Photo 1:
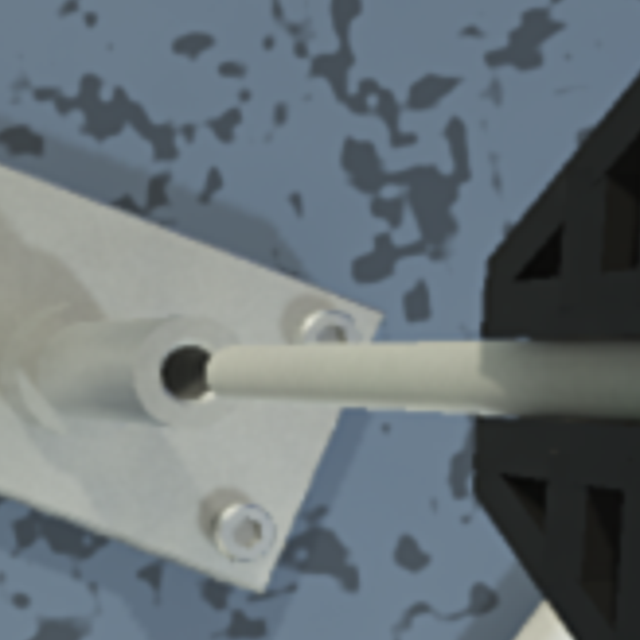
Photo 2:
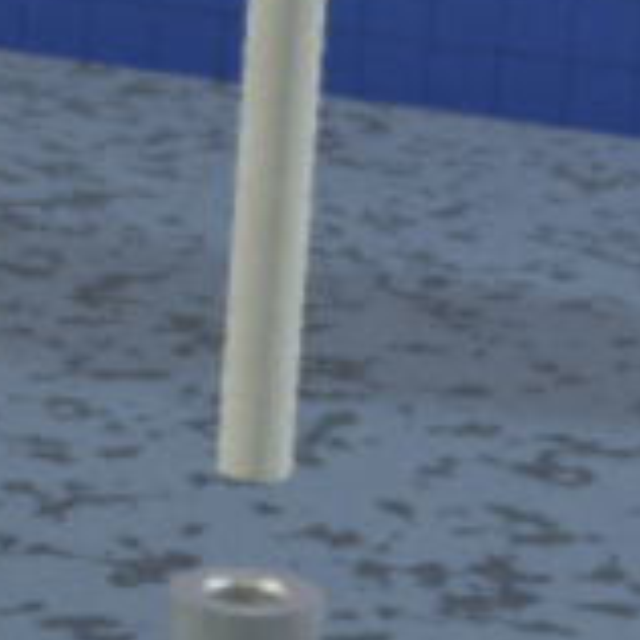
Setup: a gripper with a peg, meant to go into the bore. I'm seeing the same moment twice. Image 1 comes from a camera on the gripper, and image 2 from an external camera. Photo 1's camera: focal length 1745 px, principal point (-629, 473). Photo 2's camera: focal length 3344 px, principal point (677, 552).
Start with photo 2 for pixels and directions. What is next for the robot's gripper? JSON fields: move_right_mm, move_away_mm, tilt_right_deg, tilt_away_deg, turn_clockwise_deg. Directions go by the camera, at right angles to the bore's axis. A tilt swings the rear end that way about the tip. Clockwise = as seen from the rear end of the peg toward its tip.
{"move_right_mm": 0.0, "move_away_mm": 0.0, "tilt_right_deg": 0, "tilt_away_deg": 0, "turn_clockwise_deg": 0}
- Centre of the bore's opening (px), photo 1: (191, 372)
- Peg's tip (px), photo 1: (234, 373)
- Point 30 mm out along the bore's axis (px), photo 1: (364, 375)
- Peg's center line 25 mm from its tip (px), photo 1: (390, 376)
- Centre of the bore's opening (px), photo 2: (245, 590)
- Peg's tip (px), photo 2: (253, 470)
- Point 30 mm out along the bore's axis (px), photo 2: (275, 164)
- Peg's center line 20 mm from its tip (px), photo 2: (273, 184)
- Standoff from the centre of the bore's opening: 9 mm
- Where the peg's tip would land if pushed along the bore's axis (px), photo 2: (245, 590)
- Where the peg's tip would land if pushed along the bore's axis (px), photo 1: (191, 372)
